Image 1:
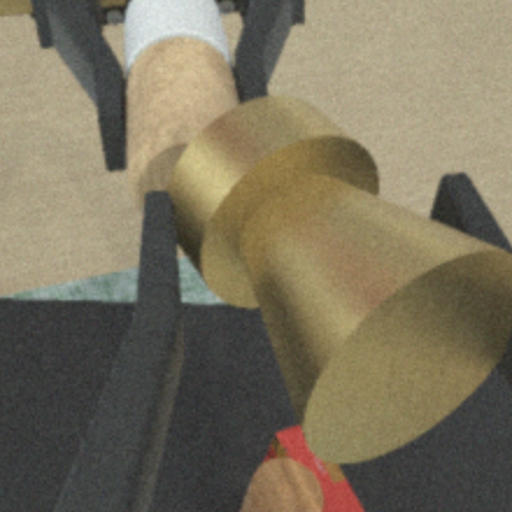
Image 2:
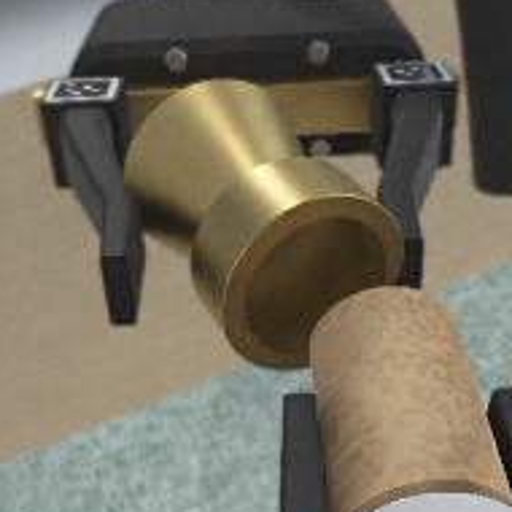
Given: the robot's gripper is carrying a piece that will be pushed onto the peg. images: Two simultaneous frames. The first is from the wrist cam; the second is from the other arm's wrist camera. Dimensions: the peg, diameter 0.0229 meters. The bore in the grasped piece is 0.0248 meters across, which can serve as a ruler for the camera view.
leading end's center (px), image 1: (251, 181)
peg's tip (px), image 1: (192, 188)
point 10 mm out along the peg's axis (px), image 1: (197, 223)
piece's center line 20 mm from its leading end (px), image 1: (320, 254)
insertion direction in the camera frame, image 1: [-0.09, -0.56, 0.82]
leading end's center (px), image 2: (317, 289)
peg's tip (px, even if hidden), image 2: (382, 337)
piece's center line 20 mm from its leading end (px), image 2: (263, 227)
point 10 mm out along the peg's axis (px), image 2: (373, 297)
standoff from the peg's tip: 6.3 mm
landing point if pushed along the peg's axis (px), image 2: (321, 315)
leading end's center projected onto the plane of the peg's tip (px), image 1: (246, 159)

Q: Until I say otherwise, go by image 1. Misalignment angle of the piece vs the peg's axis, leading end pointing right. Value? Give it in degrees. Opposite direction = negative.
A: -22

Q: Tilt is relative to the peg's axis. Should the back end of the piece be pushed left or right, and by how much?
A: Left, 22°

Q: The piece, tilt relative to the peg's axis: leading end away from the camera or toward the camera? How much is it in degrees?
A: 5 degrees toward

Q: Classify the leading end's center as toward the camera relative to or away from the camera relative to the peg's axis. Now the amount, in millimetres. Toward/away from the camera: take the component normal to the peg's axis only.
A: 3.9 mm toward

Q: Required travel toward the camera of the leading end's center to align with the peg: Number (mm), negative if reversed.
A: -3.9

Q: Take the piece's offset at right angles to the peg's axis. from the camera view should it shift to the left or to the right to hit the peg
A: to the left

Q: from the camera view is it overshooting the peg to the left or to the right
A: to the right

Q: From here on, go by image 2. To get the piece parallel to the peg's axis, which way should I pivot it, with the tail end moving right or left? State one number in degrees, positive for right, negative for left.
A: 22

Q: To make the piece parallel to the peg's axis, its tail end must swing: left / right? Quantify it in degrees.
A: 22 degrees right
